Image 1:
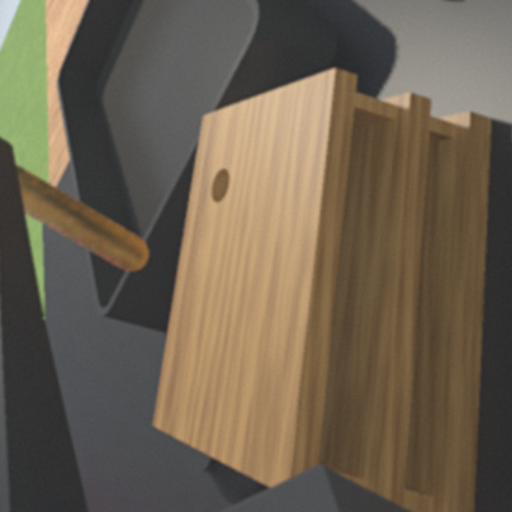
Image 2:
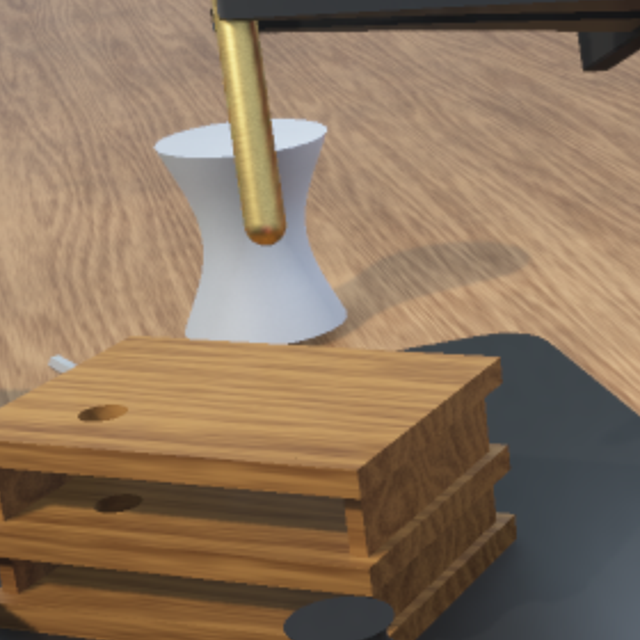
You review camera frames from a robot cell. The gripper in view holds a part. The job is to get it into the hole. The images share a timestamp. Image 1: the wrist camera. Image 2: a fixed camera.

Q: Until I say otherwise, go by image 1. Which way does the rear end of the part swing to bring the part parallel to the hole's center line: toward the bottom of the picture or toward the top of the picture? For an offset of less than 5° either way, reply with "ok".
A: down
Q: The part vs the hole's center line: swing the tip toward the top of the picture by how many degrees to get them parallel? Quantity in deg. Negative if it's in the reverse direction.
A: 13
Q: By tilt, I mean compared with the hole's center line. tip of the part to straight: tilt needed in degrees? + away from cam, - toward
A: -14°
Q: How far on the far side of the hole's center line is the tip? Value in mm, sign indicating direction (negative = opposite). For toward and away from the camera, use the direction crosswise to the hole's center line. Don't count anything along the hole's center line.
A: -23.9
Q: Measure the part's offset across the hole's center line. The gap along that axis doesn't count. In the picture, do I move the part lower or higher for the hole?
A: Move it higher in the picture.
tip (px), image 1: [142, 260]
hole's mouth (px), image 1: [220, 185]
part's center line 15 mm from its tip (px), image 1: [84, 225]
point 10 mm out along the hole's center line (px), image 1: [180, 173]
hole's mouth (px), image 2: [102, 413]
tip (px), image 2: [268, 245]
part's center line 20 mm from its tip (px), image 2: [250, 125]
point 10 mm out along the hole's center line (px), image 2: [93, 355]
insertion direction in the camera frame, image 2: [0.06, 0.93, 0.35]
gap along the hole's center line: 23.8 mm
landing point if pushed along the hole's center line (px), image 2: [286, 380]
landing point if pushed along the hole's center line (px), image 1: [254, 291]
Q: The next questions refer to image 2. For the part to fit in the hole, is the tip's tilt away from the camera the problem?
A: No
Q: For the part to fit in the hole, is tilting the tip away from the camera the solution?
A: Yes
